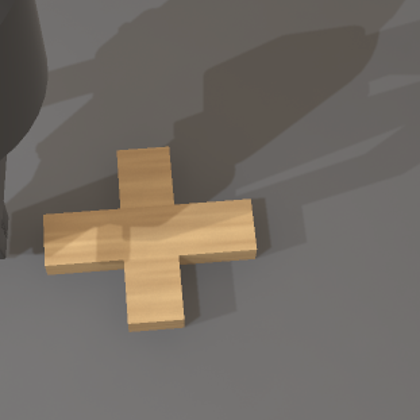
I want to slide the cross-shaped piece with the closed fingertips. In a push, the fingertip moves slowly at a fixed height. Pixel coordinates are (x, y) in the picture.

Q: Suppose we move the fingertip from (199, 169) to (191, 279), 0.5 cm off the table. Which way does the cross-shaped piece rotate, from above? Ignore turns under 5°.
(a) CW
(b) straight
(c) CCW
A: a

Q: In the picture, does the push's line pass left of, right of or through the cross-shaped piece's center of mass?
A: Right of it

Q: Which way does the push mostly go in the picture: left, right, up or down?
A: down
